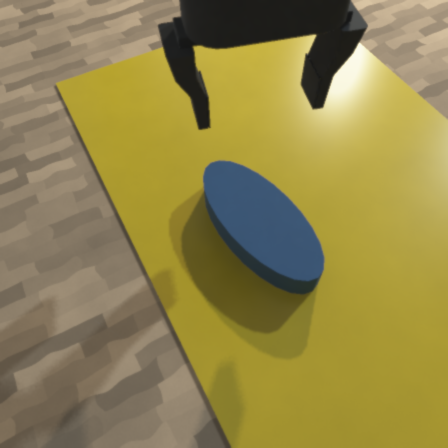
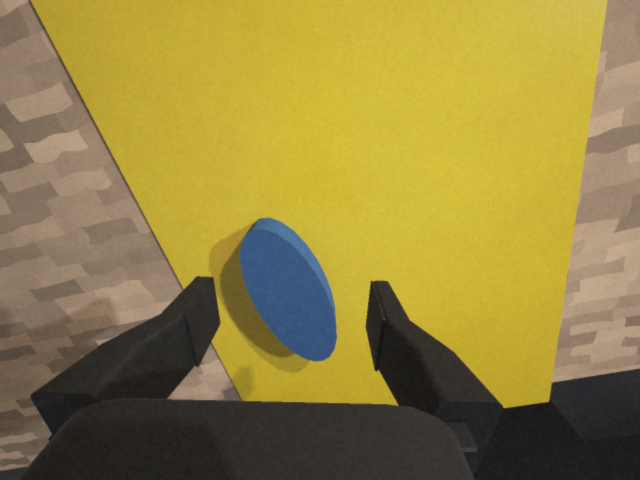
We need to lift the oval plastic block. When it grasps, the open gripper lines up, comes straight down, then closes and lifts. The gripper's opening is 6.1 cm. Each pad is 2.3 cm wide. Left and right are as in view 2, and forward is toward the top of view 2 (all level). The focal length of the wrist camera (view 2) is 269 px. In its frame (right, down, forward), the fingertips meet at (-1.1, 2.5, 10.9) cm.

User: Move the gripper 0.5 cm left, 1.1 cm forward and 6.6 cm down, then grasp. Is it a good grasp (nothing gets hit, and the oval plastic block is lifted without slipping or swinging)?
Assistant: No
